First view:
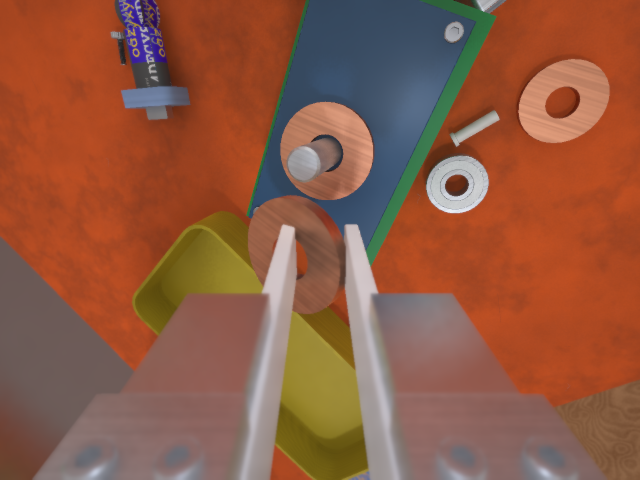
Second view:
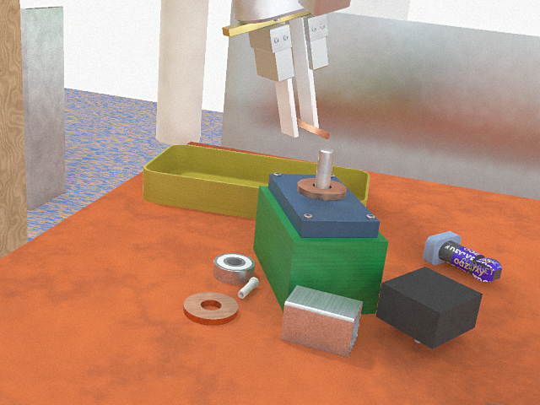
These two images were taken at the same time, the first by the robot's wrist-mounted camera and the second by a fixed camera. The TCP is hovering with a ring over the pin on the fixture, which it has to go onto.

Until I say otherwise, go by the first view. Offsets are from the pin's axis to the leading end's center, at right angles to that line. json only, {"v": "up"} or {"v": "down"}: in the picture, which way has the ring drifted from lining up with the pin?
{"v": "down"}
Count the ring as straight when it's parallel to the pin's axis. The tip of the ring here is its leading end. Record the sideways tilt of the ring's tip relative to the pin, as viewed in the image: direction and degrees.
Right, 21°
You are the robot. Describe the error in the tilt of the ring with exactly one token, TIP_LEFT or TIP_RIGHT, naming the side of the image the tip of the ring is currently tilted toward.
TIP_RIGHT
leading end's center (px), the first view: (299, 253)
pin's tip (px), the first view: (302, 165)
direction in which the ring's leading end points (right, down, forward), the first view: [0.60, -0.27, 0.76]
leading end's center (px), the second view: (305, 129)
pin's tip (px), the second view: (326, 149)
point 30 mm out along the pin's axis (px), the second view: (331, 112)
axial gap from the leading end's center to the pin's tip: 9.1 mm
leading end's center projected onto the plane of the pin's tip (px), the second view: (304, 140)
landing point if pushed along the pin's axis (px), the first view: (307, 243)
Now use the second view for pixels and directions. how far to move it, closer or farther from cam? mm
closer, 21.1 mm
